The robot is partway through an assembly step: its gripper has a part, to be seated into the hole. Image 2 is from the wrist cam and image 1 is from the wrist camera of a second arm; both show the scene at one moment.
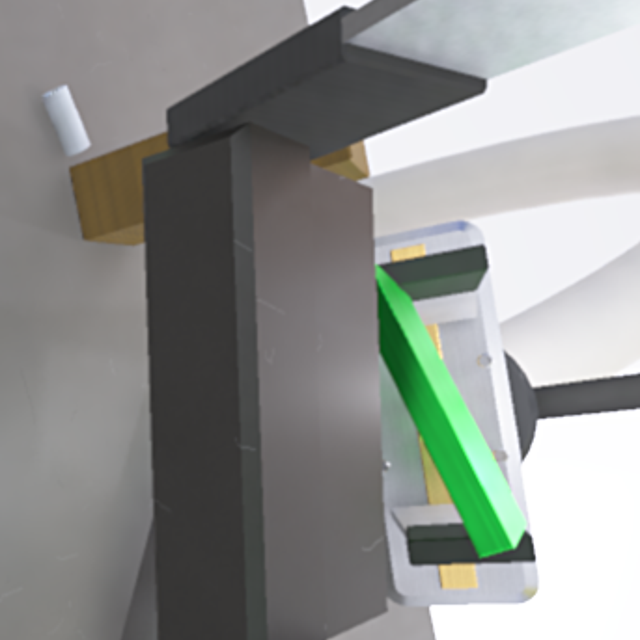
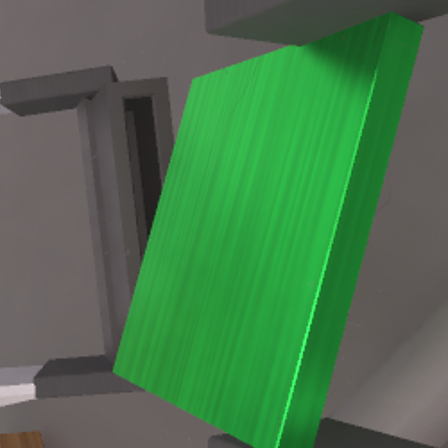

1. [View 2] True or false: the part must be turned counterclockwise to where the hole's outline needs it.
True
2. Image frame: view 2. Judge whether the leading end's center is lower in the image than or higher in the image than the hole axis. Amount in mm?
lower, 1 mm
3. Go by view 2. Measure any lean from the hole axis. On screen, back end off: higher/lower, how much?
Lower, 2°
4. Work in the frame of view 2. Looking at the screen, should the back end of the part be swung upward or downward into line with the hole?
upward
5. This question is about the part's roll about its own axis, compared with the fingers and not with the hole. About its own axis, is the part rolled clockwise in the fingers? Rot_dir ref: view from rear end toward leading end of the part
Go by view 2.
yes
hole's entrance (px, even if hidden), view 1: (336, 400)
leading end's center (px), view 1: (419, 398)
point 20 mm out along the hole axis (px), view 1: (383, 399)
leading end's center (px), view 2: (164, 228)
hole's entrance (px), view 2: (153, 227)
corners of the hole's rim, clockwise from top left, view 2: (124, 98), (152, 95), (181, 354), (154, 358)
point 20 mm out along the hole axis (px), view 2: (174, 226)
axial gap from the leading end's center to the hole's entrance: 27 mm
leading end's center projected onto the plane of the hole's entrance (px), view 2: (137, 229)
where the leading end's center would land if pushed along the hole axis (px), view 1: (358, 400)
